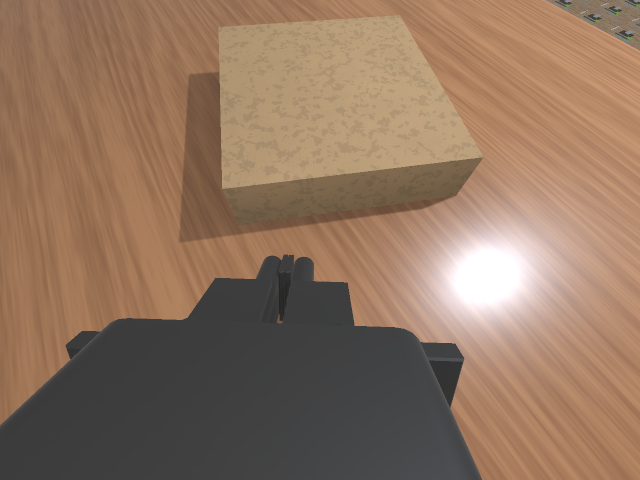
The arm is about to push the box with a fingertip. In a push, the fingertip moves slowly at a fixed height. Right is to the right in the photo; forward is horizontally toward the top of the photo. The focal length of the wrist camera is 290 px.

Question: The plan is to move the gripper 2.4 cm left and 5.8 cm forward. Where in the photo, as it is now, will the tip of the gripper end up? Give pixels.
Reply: [246, 167]

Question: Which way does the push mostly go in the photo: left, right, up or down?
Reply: up

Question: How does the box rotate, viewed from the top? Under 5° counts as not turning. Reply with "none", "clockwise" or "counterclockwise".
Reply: clockwise

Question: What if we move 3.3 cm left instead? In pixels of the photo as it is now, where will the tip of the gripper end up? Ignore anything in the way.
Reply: [207, 277]
